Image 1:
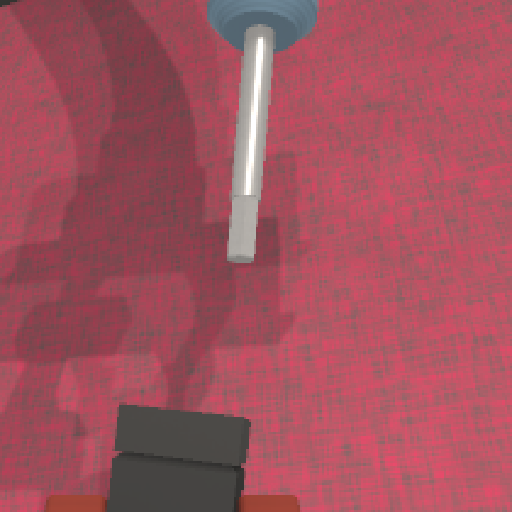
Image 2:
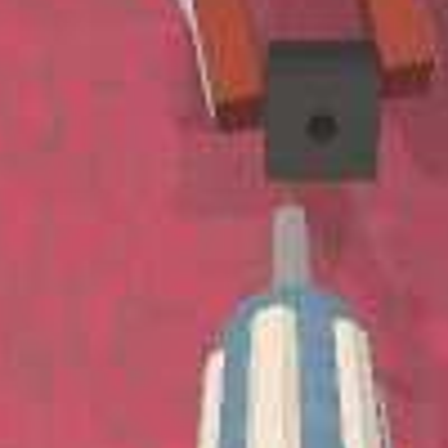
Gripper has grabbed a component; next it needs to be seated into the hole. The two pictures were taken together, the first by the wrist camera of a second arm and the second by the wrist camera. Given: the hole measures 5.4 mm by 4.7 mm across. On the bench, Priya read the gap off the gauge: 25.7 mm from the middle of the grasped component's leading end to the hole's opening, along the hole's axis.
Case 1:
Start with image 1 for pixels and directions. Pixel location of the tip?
(240, 260)

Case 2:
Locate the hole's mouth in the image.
(189, 412)

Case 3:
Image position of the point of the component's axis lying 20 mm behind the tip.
(250, 141)

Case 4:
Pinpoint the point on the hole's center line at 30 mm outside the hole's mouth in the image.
(211, 221)

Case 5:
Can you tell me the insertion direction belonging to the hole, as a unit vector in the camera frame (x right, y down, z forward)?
[-0.12, 0.99, -0.02]

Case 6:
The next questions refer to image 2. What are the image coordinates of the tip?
(290, 218)

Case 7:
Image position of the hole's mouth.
(321, 127)

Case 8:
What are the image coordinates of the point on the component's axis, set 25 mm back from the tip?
(292, 294)

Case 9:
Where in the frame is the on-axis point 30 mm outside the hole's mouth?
(321, 187)

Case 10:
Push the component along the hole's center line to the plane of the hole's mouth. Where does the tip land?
(294, 164)

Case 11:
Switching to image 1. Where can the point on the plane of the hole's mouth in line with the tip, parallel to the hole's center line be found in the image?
(221, 417)

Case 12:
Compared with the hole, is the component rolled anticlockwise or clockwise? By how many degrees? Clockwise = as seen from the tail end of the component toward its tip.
Unclear from this view: probably between 49 degrees clockwise and 14 degrees clockwise. I'd look again from closer, or from another side.

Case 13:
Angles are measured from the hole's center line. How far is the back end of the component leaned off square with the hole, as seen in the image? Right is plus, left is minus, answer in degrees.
-2°

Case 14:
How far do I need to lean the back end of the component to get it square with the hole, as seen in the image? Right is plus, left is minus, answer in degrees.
2°

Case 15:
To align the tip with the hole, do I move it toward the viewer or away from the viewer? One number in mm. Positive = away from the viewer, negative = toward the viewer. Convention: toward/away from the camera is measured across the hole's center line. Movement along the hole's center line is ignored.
-5.4

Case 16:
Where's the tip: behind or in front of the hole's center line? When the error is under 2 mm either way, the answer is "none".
behind

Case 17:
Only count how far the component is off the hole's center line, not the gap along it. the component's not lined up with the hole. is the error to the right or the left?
to the right
